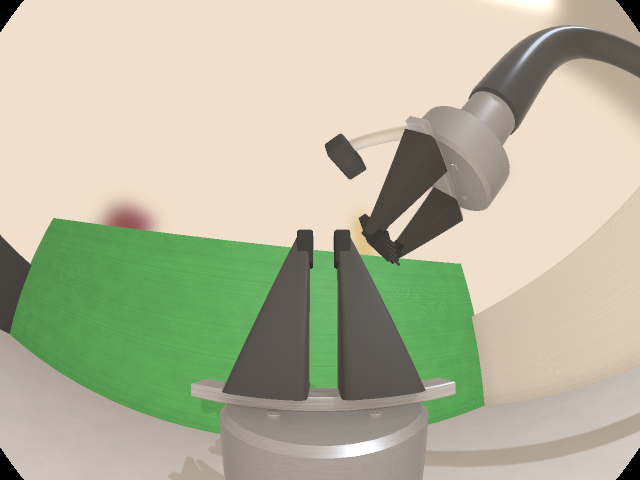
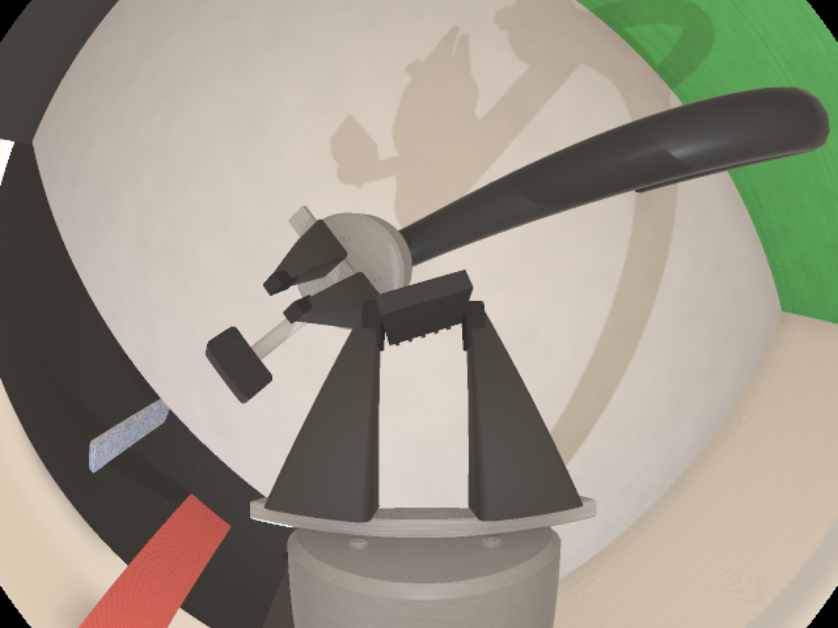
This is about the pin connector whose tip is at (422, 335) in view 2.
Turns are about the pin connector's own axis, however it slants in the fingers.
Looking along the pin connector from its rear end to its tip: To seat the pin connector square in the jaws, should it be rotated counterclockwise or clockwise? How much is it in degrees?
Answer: 18° clockwise

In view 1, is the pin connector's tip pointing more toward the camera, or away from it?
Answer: toward

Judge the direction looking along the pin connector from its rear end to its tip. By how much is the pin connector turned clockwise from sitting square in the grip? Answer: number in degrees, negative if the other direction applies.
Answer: -18
